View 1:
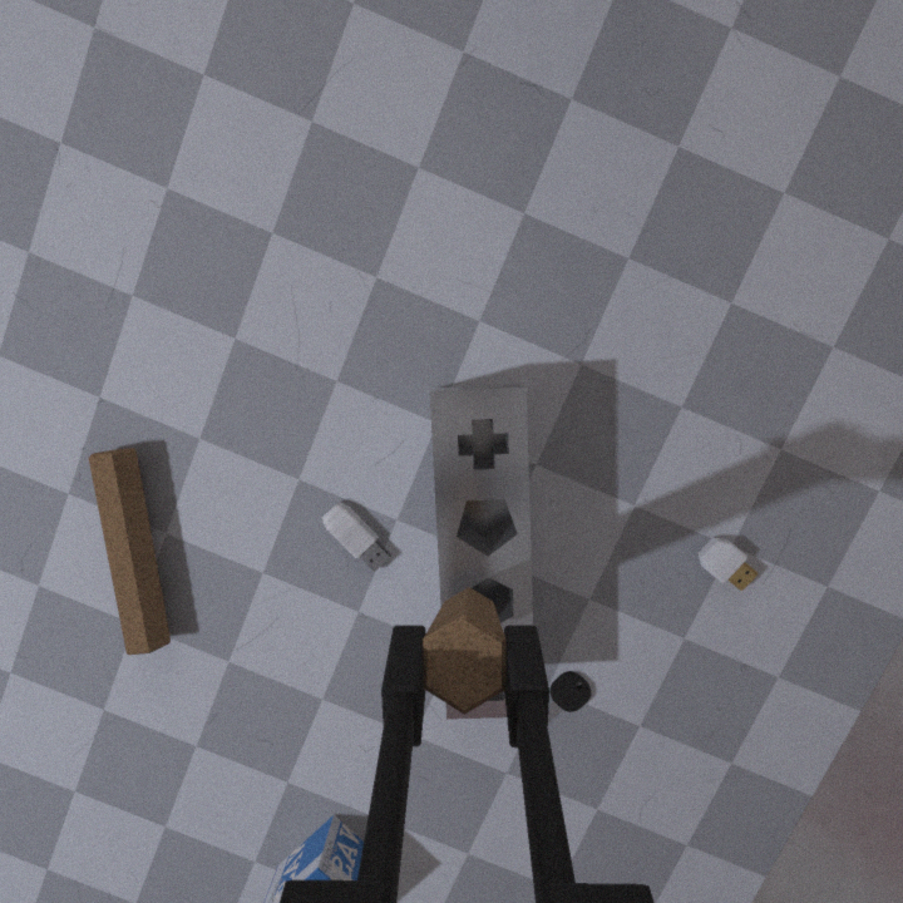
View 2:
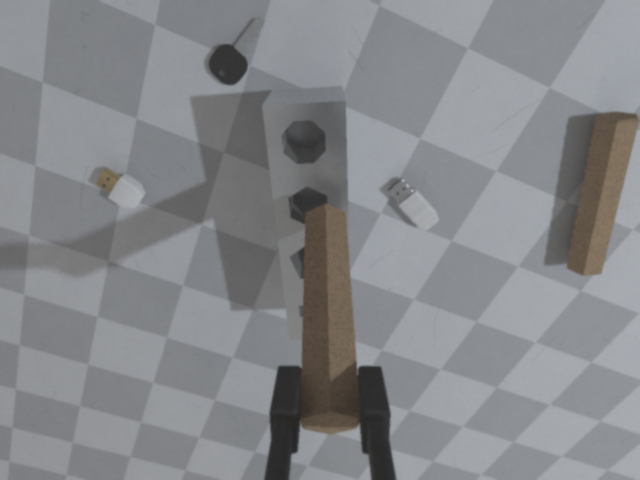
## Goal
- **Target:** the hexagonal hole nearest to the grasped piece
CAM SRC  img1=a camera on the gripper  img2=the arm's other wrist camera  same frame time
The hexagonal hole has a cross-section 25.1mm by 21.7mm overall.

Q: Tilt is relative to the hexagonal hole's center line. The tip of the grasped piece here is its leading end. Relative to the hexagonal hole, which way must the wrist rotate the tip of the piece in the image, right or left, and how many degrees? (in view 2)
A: Right, 2 degrees
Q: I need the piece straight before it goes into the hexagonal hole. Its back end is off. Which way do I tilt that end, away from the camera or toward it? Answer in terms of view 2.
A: Toward the camera.
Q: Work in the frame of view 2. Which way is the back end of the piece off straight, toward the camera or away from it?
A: Away from the camera, by 18°.
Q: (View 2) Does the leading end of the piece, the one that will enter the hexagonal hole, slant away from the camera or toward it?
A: toward
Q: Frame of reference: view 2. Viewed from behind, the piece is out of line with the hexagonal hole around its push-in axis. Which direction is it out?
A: Clockwise
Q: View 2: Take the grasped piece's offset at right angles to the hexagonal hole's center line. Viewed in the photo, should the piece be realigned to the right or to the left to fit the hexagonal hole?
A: Left
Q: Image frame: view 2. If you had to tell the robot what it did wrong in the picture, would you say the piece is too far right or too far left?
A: I'd say it's too far right.
